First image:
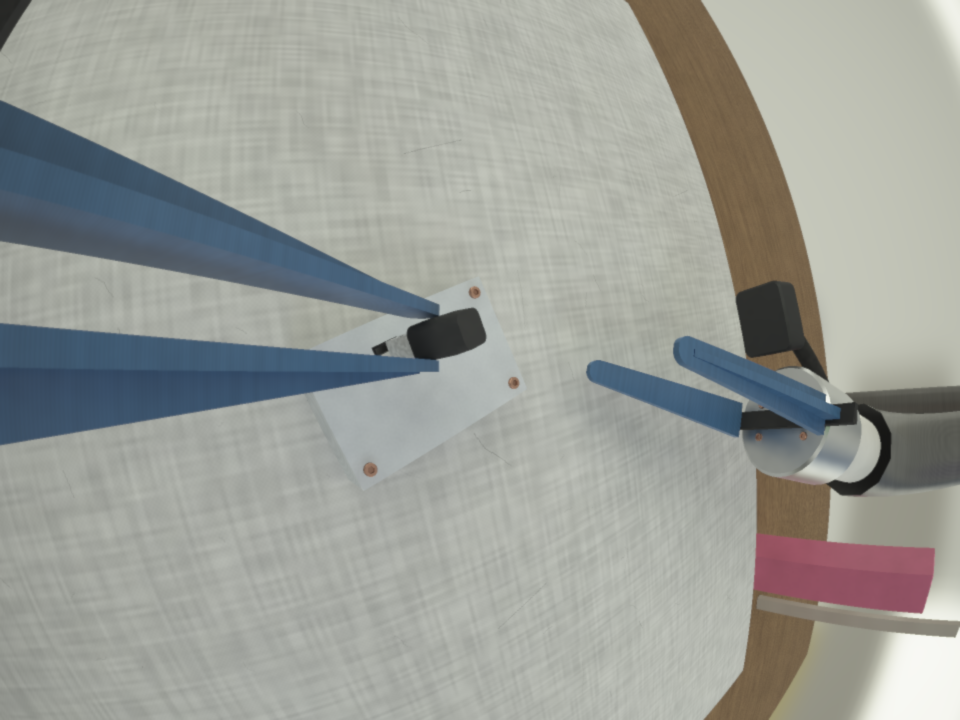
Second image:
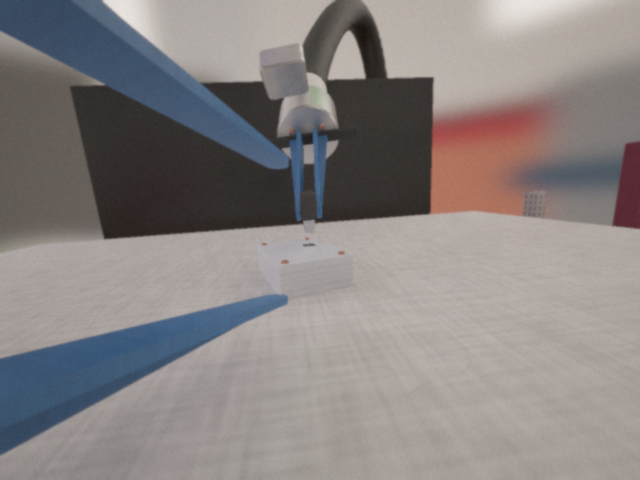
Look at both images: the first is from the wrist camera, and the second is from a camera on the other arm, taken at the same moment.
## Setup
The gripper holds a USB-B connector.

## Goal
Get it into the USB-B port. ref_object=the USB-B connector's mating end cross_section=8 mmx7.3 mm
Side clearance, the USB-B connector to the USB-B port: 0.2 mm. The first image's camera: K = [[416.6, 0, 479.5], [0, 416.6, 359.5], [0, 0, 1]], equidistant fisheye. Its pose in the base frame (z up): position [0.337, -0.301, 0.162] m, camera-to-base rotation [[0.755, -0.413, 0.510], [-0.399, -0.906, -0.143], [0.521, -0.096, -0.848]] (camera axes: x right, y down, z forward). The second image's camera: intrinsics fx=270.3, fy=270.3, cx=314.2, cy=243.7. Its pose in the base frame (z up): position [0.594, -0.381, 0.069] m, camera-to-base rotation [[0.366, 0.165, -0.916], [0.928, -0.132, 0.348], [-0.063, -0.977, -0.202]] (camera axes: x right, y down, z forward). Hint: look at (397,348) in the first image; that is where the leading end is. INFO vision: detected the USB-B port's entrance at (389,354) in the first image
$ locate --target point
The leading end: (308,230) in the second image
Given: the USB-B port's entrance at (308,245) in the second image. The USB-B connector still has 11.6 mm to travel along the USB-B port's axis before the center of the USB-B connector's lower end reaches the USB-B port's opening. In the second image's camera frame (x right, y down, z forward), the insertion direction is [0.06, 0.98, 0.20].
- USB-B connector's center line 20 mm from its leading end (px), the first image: (440,336)
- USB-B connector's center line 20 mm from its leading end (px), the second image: (308,208)
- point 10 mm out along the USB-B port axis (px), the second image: (308,233)
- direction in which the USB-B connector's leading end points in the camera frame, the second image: [0.01, 0.86, 0.51]
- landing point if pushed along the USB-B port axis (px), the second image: (309,244)
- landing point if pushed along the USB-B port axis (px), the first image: (386,352)

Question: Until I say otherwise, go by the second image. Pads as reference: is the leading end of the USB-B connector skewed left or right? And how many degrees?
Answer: 7.6° left

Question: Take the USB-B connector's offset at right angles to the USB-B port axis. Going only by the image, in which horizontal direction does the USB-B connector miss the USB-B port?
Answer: Rightward

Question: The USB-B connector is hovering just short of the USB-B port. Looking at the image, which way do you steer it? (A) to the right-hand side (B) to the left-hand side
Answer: B

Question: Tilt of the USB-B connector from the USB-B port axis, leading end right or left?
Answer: left

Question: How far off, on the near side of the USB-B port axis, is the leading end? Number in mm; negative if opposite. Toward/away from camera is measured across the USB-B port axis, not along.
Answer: -1.2

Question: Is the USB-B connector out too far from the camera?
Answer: Yes

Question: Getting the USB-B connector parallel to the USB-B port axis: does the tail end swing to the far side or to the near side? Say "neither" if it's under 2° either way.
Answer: far side
